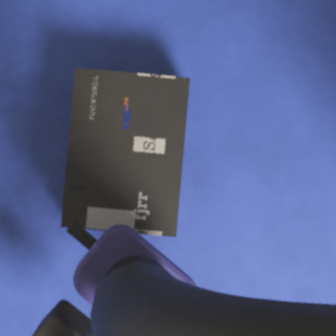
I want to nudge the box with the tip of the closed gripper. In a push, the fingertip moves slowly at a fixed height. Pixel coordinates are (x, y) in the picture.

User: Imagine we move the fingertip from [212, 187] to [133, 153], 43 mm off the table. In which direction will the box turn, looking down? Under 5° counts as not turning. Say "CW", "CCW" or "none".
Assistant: none
